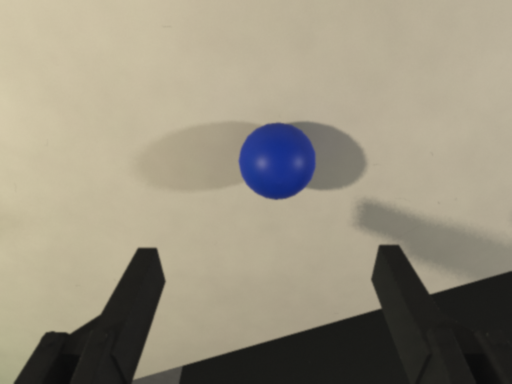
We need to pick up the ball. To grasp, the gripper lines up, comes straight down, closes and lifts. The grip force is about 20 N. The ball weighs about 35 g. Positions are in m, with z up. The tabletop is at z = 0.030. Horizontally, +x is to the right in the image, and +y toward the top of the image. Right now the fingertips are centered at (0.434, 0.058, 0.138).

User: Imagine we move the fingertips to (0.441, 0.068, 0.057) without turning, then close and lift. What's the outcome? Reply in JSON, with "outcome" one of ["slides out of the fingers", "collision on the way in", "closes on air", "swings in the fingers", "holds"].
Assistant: {"outcome": "holds"}

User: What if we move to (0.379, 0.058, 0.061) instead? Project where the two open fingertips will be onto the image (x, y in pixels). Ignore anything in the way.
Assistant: (107, 176) and (250, 173)

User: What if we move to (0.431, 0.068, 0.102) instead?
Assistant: (172, 199) and (352, 196)

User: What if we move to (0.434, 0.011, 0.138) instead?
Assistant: (176, 332) and (356, 331)
